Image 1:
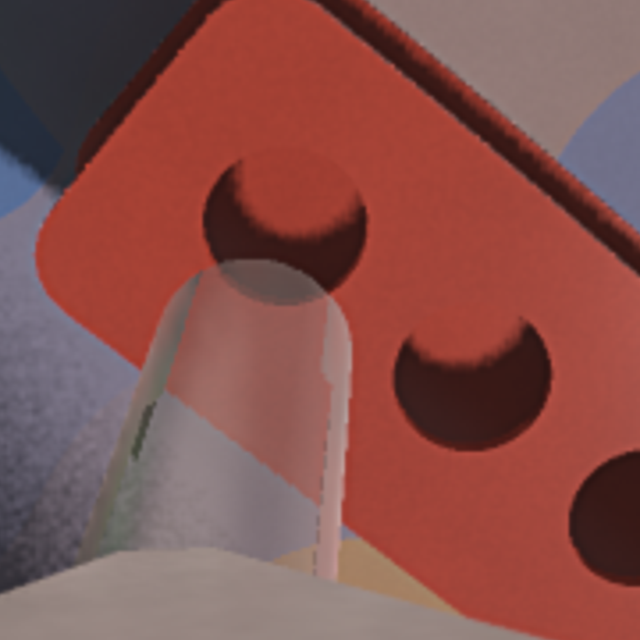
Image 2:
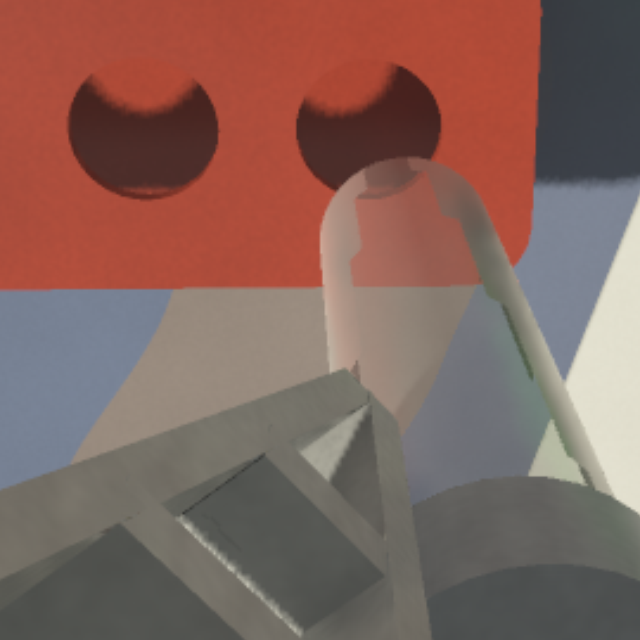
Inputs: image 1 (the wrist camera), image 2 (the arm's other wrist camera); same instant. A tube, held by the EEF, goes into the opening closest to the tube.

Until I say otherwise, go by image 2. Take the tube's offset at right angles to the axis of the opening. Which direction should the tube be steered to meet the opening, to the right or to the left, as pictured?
It should be steered to the left.
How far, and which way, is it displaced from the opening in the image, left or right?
2.3 mm right
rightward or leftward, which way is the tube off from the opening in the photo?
rightward
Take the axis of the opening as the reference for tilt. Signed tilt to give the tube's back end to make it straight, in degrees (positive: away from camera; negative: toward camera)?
+3°
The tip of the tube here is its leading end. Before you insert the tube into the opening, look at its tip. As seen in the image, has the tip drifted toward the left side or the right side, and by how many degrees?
The left side, 2 degrees
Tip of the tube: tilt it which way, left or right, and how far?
2° to the right
